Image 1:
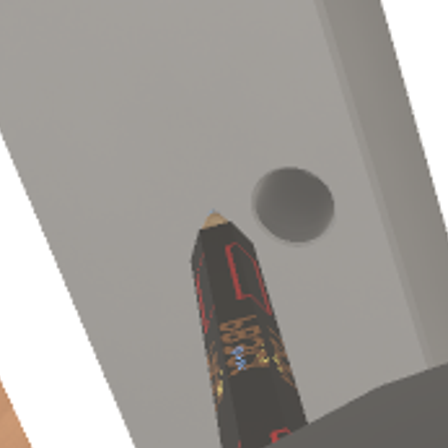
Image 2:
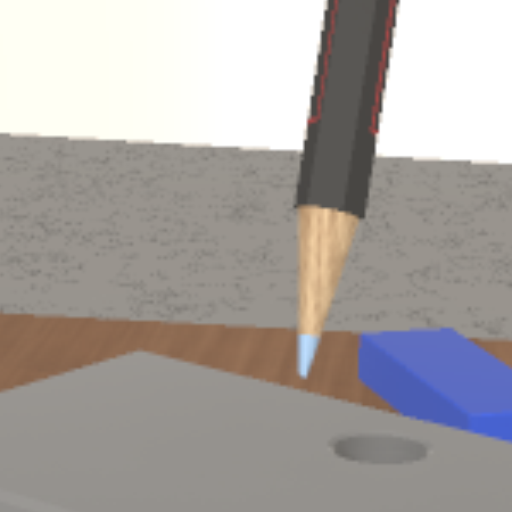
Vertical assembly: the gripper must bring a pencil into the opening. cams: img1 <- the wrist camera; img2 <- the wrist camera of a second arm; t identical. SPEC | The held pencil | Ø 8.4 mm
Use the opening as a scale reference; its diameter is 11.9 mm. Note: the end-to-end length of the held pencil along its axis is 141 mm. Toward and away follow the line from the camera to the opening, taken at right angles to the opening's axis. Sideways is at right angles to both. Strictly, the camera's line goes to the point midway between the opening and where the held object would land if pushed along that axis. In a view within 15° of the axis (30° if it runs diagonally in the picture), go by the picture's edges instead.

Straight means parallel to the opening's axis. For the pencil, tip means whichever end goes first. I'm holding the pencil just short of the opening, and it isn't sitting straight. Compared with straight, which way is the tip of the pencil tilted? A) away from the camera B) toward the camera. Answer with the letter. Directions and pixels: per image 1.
A

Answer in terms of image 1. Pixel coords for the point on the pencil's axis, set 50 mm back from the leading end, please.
[240, 333]

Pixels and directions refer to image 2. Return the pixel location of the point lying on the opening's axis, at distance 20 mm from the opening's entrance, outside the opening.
[386, 284]

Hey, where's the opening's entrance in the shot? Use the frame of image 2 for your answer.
[380, 446]

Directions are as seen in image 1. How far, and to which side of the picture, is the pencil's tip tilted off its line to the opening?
11° to the left

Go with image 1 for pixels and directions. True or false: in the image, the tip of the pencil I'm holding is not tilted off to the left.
False

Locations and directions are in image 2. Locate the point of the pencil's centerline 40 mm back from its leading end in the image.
[357, 35]

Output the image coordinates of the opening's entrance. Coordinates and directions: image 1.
[293, 207]

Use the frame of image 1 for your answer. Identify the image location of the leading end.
[212, 212]

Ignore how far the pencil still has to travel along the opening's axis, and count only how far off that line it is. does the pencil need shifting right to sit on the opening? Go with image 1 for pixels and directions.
yes

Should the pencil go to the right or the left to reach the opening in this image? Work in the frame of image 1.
The right

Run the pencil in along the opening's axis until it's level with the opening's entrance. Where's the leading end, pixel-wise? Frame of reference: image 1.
[228, 183]

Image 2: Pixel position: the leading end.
[303, 376]

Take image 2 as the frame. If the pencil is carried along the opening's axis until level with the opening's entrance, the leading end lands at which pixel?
[301, 453]
